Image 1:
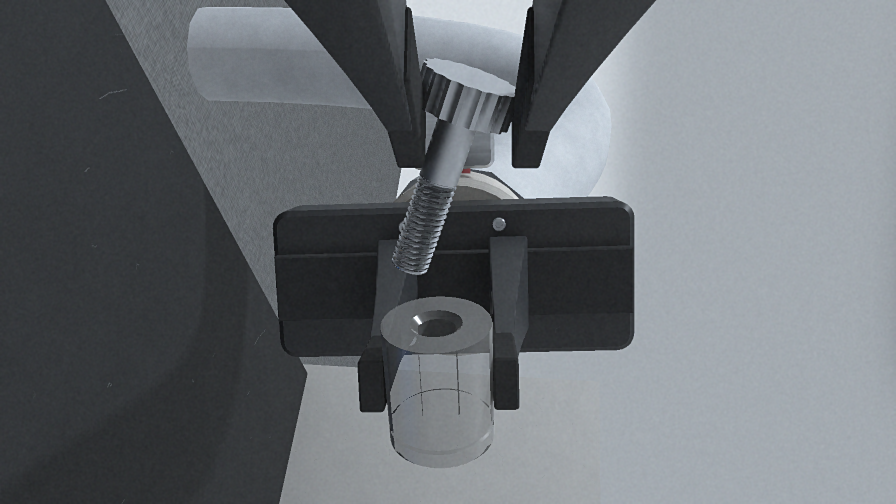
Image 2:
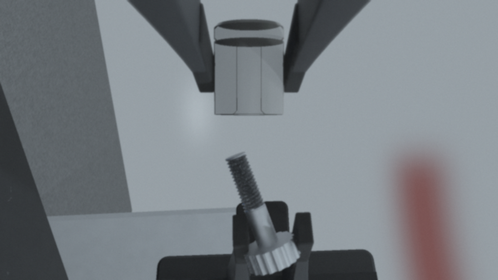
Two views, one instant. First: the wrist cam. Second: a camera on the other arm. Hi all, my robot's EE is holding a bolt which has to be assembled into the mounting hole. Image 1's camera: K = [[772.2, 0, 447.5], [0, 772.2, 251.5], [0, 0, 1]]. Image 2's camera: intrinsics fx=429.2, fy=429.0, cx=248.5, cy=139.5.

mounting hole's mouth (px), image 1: (436, 323)
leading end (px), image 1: (409, 265)
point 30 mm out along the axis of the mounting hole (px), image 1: (429, 192)
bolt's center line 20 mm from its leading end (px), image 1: (438, 178)
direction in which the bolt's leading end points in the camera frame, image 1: [-0.31, 0.86, 0.40]
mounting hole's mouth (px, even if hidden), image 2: (248, 114)
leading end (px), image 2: (235, 155)
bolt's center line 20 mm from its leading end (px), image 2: (254, 207)
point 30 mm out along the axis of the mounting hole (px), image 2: (248, 199)
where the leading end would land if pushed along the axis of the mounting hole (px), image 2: (234, 114)
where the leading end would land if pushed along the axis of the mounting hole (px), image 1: (413, 325)
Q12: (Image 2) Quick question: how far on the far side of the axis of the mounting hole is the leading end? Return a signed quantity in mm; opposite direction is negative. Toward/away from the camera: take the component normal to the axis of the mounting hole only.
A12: 1
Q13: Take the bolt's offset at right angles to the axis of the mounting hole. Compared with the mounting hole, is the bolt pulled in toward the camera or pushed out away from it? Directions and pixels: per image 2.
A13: Pushed out
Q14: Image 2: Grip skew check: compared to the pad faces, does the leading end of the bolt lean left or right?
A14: left
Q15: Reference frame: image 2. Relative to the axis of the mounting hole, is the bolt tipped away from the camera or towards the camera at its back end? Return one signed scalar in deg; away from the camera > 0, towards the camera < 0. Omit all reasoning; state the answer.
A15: -1
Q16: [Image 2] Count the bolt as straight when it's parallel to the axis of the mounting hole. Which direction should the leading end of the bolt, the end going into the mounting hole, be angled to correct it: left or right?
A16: right
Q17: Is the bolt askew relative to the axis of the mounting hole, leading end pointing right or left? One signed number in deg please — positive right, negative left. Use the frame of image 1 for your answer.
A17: -20
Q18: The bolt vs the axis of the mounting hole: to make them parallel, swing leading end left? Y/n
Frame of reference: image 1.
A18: no
